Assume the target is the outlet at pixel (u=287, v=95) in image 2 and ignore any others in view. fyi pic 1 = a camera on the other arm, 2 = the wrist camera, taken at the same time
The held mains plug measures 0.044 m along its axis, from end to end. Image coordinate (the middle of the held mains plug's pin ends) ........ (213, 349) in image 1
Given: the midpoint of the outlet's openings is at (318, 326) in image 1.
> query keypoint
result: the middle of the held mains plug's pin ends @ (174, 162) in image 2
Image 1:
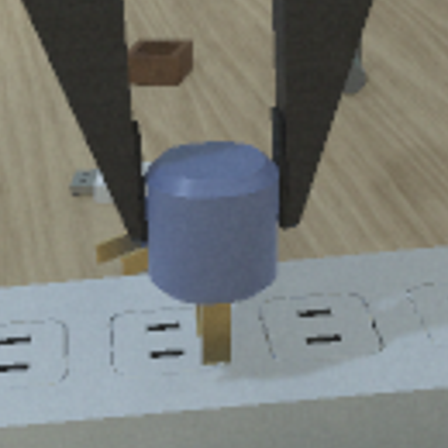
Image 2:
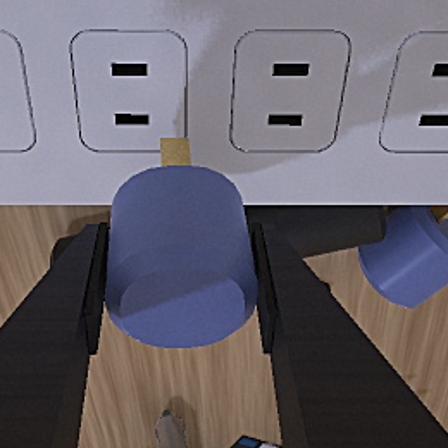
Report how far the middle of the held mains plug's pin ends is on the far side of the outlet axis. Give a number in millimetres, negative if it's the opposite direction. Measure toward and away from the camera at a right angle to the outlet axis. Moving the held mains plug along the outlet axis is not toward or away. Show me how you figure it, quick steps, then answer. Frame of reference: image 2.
Image 2: tip at (174, 162), outlet at (287, 95)
Image 1: tip at (213, 349), outlet at (318, 326)
Let g be the gap along the axis, d the offset away from image 2's camera, and s the offset to the right in image 2
s ≈ -27.3 mm
In image 2 it looks 7.3 mm out along the axis: 0.51 g + 0.84 d + 0.16 s = 7.3
In image 1 it looks -4.6 mm out along the axis: 0.88 g - 0.45 d + 0.14 s = -4.6
Solving: g = 4.7 mm, d = 11.0 mm
=> 11.0
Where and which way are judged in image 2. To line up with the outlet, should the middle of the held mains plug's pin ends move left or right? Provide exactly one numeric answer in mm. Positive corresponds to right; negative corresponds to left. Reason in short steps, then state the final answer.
Tip at (174, 162), outlet at (287, 95)
Gap along the axis ≈ 4.9 mm
Pushed straight in, it lands at (174, 150)
Its miss has a component of 118.9 px left
Scale that way ≈ 4.36 px/mm
Offset = 118.9 / 4.36 = 27.3 mm
=> 27.3
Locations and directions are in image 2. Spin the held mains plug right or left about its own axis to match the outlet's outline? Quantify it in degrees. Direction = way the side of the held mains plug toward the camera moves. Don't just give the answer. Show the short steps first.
Across its tip, its midline runs from (160, 162) to (188, 162)
Matched to the outlet, that would run from (160, 162) to (188, 162)
So it's rolled about 0°
=> 0°
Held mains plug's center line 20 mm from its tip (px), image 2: (177, 219)
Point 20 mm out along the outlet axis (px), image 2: (302, 145)
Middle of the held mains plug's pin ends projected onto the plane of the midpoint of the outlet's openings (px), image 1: (214, 368)
